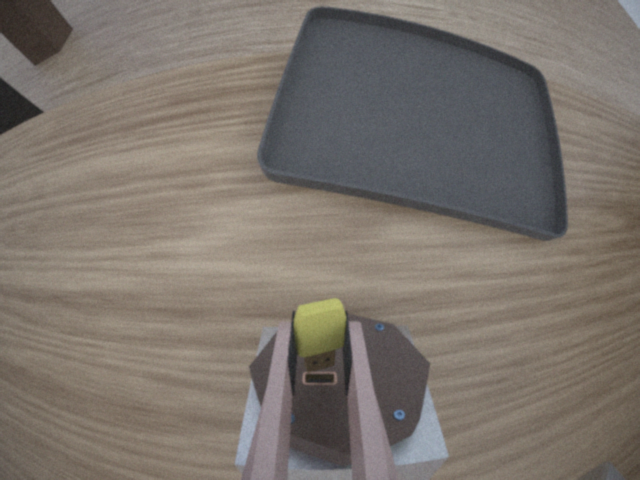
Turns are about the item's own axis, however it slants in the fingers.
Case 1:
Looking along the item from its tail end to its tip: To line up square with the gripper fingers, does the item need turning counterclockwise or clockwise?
Clockwise
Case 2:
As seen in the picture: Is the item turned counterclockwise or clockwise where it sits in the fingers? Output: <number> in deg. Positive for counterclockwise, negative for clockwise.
20
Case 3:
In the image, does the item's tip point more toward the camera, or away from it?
Away
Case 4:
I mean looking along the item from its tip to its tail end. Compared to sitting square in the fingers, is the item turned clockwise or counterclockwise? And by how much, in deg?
20° clockwise
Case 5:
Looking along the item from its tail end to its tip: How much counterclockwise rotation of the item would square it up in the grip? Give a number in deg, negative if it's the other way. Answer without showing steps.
-20
